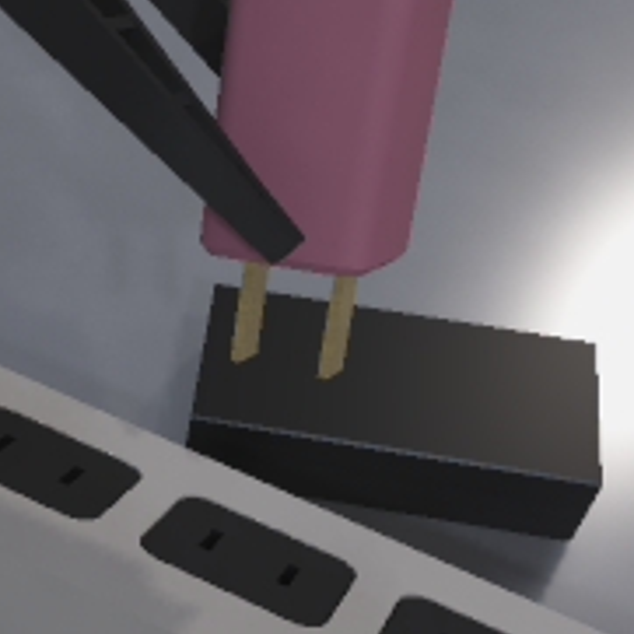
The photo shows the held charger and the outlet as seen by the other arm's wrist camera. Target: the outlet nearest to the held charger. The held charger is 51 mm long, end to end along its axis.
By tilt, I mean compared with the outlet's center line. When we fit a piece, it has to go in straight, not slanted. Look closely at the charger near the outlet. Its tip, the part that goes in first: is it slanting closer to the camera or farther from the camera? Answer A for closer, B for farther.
A

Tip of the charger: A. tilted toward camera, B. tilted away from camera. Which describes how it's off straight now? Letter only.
A

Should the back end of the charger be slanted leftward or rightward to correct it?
It should be slanted rightward.

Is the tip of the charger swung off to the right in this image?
Yes.

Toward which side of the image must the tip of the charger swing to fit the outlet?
Left

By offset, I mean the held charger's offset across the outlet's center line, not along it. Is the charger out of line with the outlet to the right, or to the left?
left

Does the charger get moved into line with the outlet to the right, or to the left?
right

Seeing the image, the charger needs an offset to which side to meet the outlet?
The right
